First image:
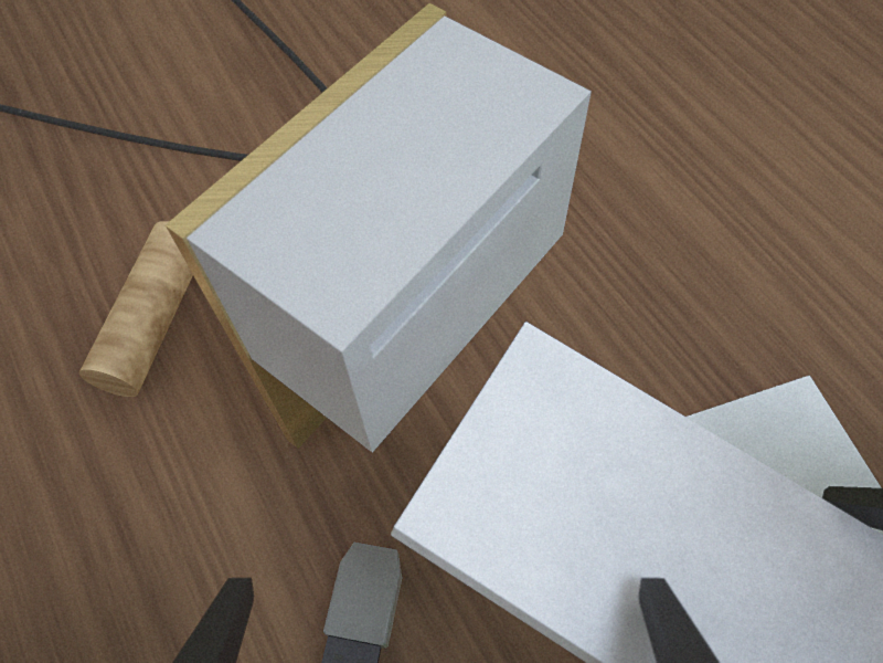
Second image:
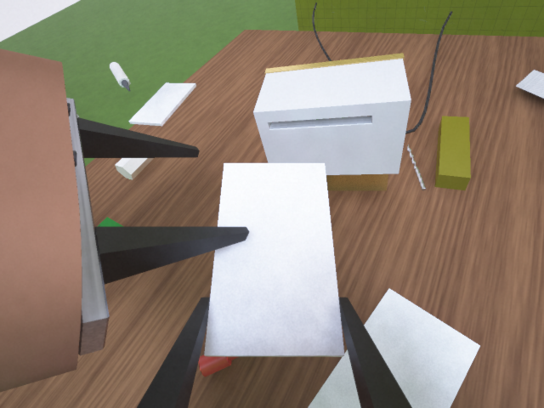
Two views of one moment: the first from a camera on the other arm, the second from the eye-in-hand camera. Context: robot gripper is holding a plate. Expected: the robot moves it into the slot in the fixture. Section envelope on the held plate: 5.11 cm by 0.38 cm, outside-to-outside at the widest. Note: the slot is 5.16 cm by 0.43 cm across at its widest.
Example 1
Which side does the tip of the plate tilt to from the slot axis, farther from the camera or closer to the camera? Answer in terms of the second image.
Closer

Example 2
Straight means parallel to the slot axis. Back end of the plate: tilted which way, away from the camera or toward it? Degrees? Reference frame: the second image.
Away from the camera, 7°

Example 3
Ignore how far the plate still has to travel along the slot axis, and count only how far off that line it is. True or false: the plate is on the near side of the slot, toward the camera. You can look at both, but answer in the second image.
False

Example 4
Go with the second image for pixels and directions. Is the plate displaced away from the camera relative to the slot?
Yes

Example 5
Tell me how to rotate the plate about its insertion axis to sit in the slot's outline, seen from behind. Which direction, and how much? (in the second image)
Counterclockwise, 12 degrees

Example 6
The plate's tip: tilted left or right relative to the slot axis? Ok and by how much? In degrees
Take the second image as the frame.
Left, 10°

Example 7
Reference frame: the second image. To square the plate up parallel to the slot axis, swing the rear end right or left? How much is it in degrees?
Left, 10°

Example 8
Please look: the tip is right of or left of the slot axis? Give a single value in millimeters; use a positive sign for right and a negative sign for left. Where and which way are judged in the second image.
-18.3

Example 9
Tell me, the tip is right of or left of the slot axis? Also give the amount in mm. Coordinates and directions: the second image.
Left, 18.3 mm
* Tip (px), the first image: (464, 417)
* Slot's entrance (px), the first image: (462, 255)
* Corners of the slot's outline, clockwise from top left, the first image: (541, 165), (539, 179), (373, 356), (371, 345)
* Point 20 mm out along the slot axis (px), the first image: (549, 311)
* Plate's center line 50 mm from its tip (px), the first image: (706, 568)
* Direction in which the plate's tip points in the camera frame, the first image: [-0.85, -0.52, 0.11]
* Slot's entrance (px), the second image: (318, 123)
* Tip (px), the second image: (274, 165)
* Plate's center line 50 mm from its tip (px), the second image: (274, 258)
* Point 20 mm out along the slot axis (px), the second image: (315, 150)
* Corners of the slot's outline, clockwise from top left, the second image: (267, 122), (372, 116), (371, 123), (269, 129)
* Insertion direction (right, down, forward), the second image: [0.16, -0.78, 0.61]
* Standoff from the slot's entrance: 17.7 mm
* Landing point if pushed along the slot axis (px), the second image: (279, 142)
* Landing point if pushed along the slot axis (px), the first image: (391, 365)
